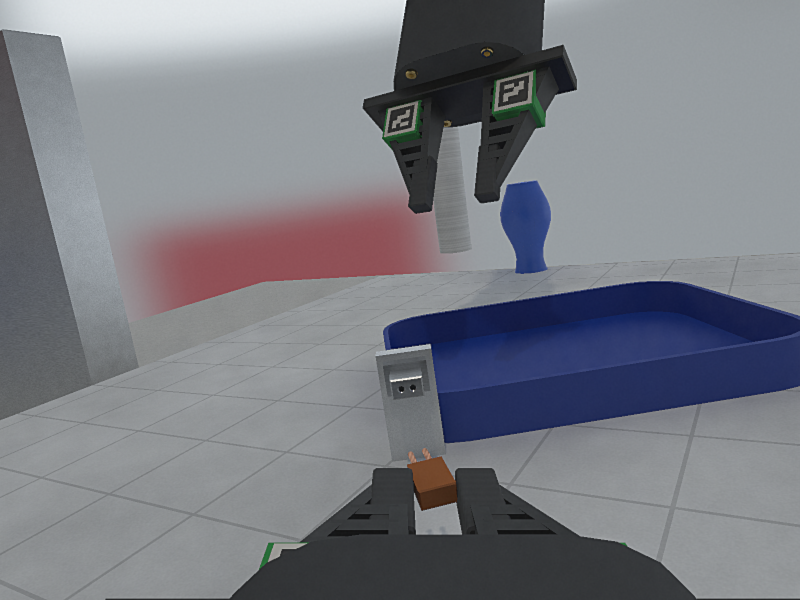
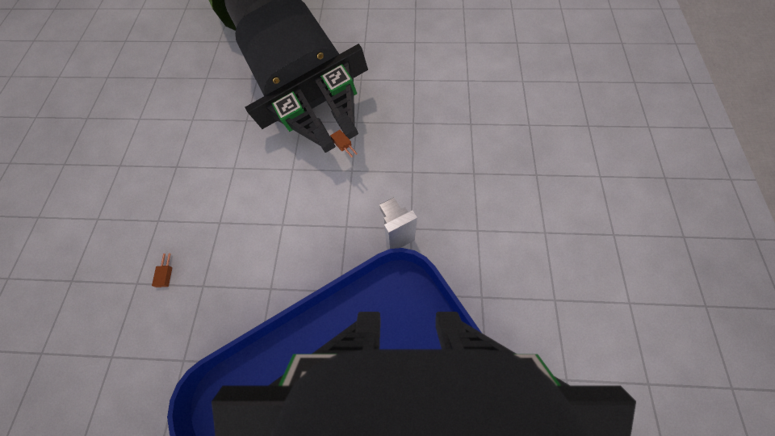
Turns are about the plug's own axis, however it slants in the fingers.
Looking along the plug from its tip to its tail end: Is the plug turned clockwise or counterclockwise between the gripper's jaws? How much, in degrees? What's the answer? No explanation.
10° clockwise
